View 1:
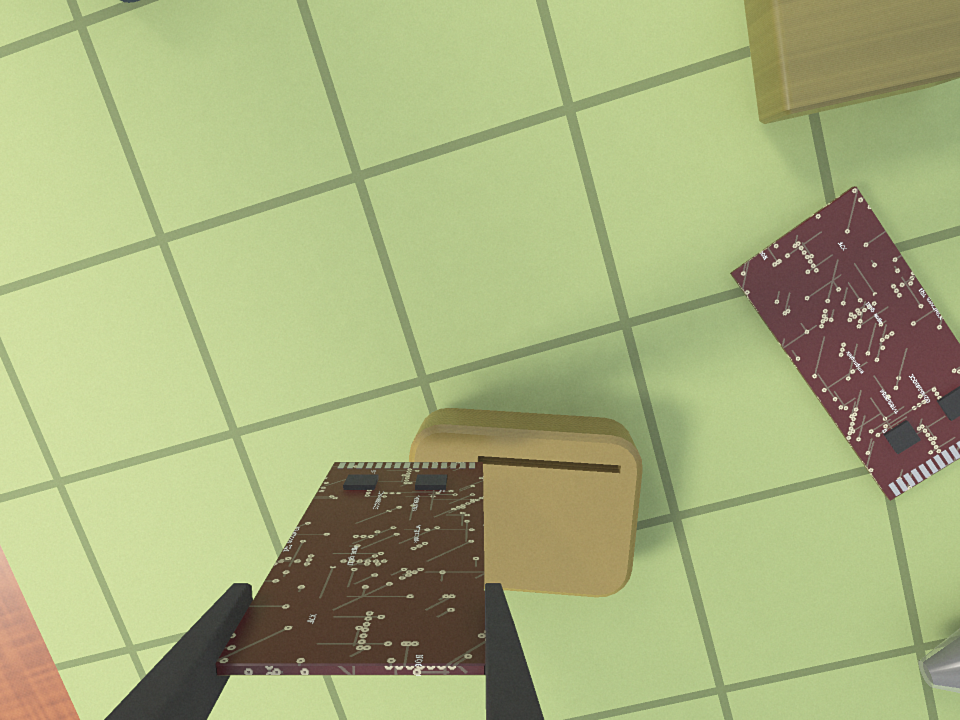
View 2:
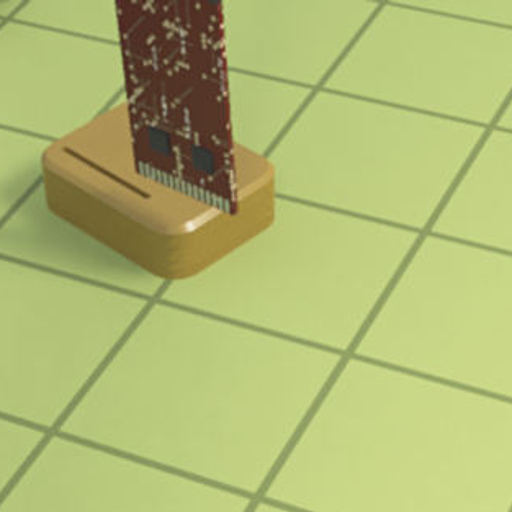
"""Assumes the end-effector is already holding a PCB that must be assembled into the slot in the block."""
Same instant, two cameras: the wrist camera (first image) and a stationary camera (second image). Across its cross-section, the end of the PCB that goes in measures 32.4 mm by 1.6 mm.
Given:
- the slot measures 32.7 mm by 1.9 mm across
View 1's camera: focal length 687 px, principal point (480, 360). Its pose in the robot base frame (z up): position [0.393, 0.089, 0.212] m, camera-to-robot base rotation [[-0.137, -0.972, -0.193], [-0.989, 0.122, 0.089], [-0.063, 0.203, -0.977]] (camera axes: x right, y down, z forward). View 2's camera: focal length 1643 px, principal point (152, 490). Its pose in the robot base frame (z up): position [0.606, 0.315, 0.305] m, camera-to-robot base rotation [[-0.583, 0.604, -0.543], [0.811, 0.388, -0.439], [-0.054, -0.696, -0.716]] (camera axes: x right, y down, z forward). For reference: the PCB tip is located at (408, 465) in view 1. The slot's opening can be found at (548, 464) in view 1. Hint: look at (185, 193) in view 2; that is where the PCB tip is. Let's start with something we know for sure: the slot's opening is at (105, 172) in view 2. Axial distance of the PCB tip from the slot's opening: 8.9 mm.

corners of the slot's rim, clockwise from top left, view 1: (477, 455), (621, 465), (620, 473), (477, 463)
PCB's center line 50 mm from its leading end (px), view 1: (374, 585)
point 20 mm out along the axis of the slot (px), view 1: (552, 499)
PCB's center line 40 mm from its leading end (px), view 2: (170, 41)
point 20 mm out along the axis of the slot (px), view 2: (99, 104)
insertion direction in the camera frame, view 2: [0.05, 0.70, 0.72]
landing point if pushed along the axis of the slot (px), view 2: (187, 223)
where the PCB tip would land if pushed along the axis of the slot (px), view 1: (415, 451)
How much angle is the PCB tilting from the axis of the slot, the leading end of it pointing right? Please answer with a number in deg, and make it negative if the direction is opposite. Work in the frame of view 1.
-4
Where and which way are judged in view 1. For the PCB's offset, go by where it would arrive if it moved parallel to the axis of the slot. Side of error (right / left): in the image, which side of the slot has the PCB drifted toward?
Left
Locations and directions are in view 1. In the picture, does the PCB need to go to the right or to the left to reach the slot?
It needs to go to the right.
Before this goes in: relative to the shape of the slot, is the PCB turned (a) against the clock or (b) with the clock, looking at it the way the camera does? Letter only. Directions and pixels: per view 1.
a
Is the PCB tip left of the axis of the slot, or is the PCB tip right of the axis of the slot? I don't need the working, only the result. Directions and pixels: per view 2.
right
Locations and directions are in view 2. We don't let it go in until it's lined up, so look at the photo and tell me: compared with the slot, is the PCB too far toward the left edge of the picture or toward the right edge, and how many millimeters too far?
Toward the right edge, 19.6 mm
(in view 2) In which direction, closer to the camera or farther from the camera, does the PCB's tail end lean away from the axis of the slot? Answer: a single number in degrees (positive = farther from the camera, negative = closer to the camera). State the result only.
+3
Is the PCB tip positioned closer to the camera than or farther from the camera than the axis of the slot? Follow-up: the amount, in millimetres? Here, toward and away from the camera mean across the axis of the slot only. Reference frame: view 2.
closer, 23.9 mm
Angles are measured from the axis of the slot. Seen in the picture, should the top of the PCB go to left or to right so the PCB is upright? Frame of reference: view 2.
right
